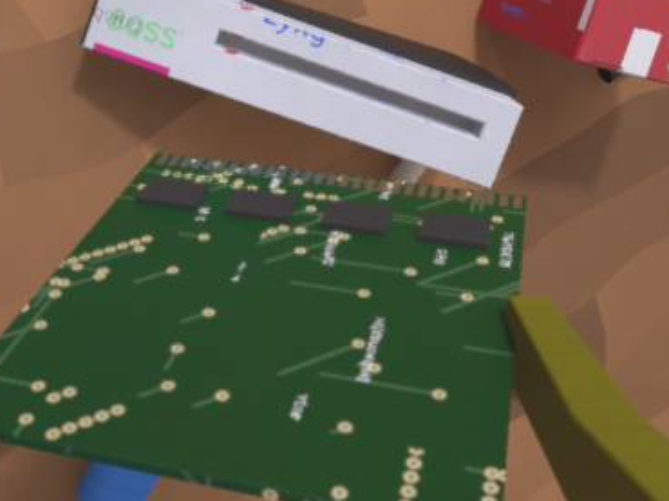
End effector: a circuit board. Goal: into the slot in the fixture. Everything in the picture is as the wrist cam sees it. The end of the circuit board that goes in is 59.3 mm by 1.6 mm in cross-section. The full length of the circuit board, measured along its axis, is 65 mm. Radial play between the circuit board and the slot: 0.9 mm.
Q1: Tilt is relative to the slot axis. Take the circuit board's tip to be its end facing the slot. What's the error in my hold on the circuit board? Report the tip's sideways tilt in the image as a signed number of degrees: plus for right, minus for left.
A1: 18°

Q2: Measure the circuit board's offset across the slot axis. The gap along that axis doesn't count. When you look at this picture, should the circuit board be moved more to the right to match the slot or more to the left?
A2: right

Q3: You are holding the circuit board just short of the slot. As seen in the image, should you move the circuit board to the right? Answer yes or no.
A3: Yes

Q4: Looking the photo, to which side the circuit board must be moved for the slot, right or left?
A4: Right

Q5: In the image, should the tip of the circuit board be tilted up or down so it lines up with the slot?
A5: down

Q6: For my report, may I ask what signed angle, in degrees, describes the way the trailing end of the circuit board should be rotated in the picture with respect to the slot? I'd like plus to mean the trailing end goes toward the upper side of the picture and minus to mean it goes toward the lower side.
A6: +11°

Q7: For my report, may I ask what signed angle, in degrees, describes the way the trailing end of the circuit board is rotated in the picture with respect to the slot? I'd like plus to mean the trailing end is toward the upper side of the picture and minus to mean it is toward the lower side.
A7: -11°

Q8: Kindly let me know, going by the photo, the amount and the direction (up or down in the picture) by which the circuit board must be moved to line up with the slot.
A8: Up, 3.1 mm

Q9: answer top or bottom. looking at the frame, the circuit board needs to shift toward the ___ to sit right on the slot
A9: top

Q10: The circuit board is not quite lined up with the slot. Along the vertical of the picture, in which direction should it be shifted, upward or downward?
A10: Upward

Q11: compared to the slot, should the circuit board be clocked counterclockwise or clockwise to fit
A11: clockwise

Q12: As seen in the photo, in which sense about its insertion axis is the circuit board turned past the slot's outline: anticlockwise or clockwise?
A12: anticlockwise
